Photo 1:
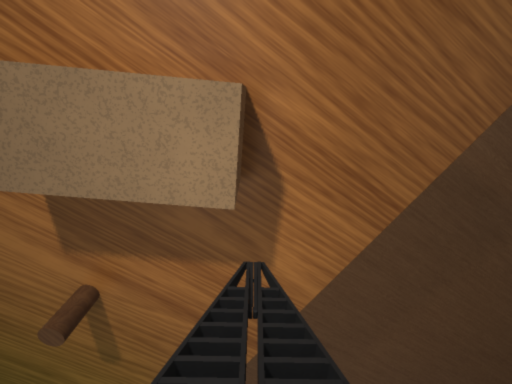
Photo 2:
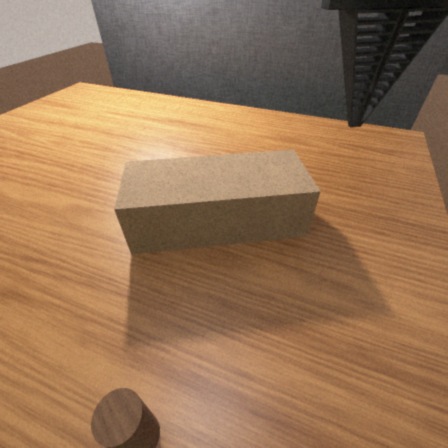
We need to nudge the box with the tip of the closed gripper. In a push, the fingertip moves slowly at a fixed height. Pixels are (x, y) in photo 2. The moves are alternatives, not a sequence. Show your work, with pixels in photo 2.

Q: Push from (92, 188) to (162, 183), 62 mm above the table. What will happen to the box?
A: Center of mass: (216, 199)
The line of the push goes through the center of mass.
That leaves almost no lever to turn it.
Answer: It slides along with almost no turn.

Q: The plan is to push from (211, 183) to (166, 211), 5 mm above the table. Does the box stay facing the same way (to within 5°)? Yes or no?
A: Center of mass: (216, 199)
Looking along the push, its line passes 56 mm right of the center of mass.
Pushing on the right turns it counterclockwise.
Answer: No

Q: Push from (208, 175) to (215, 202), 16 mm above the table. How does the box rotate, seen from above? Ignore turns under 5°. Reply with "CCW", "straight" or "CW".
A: Center of mass: (216, 199)
Looking along the push, its line passes 1 mm left of the center of mass.
That leaves almost no lever to turn it.
Answer: straight

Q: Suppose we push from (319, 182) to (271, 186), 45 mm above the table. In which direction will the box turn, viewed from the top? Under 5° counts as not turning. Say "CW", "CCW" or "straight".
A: Center of mass: (216, 199)
Looking along the push, its line passes 1 mm right of the center of mass.
That leaves almost no lever to turn it.
Answer: straight

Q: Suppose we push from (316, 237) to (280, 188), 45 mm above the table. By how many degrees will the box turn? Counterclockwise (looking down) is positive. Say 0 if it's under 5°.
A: Center of mass: (216, 199)
Looking along the push, its line passes 73 mm right of the center of mass.
Pushing on the right turns it counterclockwise.
Answer: 18

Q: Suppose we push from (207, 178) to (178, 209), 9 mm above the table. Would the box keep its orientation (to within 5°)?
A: Center of mass: (216, 199)
Looking along the push, its line passes 49 mm right of the center of mass.
Pushing on the right turns it counterclockwise.
Answer: No.
